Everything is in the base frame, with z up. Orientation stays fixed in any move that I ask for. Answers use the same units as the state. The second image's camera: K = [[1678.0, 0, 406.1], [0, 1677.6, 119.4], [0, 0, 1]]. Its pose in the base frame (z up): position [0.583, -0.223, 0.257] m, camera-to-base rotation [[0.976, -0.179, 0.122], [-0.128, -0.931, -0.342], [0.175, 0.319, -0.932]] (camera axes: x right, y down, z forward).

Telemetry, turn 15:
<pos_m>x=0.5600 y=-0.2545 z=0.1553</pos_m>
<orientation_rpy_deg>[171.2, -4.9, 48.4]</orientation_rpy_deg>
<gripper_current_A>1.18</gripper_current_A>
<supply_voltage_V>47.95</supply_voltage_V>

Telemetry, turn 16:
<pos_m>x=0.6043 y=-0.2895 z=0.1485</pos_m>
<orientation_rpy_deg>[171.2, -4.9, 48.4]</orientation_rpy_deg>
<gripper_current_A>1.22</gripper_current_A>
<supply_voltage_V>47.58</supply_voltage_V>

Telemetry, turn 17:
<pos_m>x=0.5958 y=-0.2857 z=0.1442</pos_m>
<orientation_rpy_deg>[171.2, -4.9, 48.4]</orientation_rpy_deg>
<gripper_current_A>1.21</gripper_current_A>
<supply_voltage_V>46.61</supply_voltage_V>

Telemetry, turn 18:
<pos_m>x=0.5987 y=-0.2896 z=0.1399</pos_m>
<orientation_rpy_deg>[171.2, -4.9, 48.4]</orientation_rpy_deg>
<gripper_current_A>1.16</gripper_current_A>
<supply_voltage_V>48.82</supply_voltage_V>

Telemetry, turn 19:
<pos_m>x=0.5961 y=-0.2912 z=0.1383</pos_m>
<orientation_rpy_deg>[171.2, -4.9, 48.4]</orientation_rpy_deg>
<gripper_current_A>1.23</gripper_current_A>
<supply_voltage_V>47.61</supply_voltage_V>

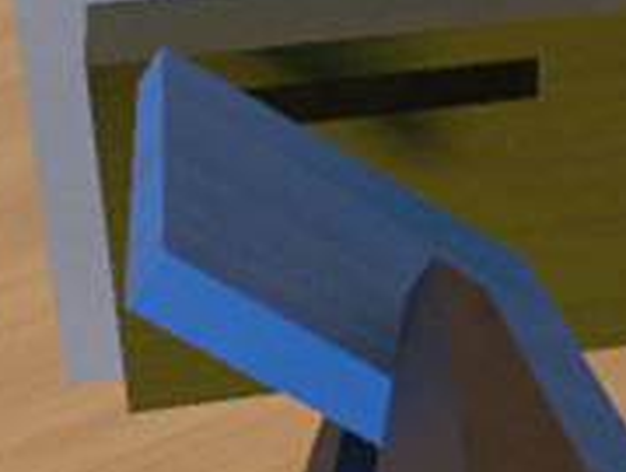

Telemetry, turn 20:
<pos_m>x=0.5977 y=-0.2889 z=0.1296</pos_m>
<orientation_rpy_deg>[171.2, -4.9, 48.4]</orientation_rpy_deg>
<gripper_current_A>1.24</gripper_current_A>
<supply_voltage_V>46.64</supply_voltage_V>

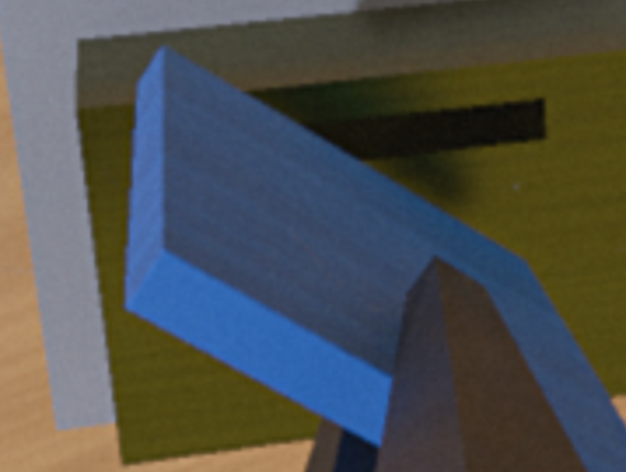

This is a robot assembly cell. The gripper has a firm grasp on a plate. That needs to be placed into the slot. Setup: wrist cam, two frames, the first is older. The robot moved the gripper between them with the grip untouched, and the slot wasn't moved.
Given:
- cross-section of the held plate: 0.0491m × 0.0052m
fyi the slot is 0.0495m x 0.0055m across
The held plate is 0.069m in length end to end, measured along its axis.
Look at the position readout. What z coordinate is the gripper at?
0.1296
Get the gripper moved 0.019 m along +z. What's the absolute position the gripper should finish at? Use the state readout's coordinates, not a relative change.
x=0.5977 y=-0.2889 z=0.1486
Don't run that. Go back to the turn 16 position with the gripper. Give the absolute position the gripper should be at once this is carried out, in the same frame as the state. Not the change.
x=0.6043 y=-0.2895 z=0.1485
